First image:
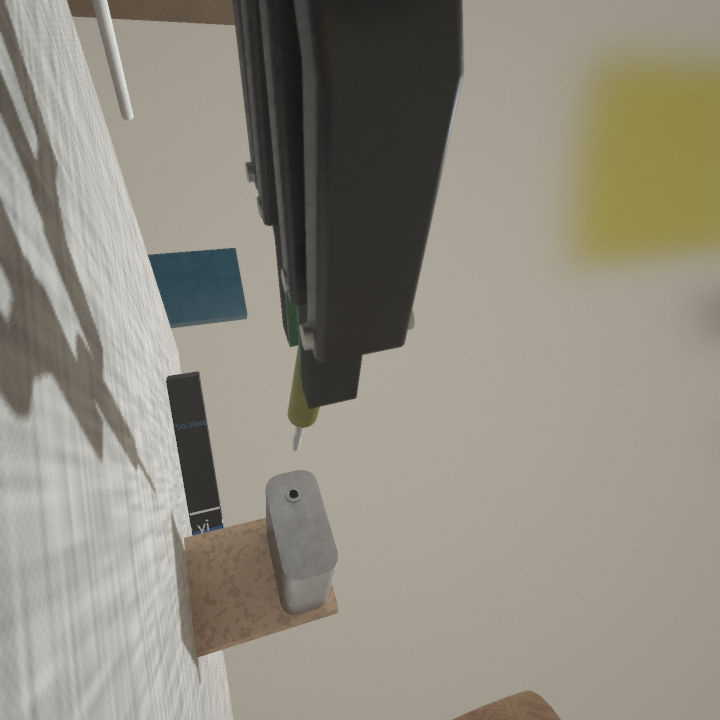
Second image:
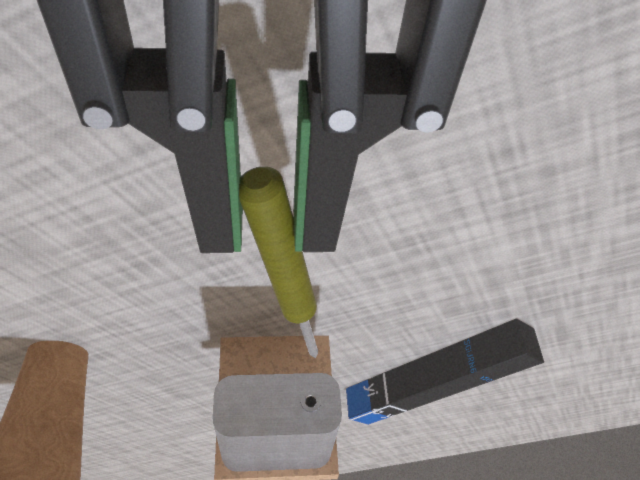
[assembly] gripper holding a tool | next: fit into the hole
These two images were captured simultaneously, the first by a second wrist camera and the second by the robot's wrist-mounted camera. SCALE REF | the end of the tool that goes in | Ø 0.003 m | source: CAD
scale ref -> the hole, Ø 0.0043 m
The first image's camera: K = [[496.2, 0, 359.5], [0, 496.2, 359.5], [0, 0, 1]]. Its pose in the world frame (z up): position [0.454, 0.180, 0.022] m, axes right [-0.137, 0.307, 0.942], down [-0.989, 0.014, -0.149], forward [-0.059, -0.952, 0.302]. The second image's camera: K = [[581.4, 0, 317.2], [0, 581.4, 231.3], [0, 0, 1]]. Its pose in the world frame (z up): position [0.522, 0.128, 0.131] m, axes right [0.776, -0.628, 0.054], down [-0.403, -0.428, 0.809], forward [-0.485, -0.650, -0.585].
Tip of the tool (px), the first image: (294, 451)
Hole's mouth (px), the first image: (293, 493)
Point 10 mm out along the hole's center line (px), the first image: (294, 482)
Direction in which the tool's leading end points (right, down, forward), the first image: [-0.19, 0.51, 0.84]
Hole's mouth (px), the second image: (310, 401)
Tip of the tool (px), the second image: (315, 357)
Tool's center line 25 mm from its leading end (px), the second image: (304, 323)
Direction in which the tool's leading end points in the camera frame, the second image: [0.13, 0.58, 0.81]
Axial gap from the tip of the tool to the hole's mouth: 38.1 mm
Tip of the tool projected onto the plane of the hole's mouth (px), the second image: (309, 398)
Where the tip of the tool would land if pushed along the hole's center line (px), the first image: (291, 495)
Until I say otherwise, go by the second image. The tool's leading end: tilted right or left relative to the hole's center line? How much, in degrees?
11° right
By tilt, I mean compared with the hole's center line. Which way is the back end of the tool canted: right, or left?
It's canted left.
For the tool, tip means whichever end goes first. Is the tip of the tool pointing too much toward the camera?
No
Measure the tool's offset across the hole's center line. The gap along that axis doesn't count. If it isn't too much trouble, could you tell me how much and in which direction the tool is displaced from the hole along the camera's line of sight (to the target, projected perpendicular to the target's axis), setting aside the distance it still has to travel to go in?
1.0 mm away from the camera
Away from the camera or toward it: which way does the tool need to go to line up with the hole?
toward
